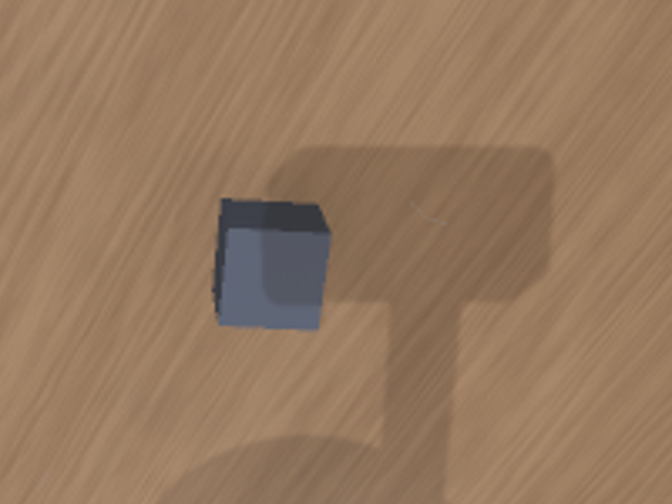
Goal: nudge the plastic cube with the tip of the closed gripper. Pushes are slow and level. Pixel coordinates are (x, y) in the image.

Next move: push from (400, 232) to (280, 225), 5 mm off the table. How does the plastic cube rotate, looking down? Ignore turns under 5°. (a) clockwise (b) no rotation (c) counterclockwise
c
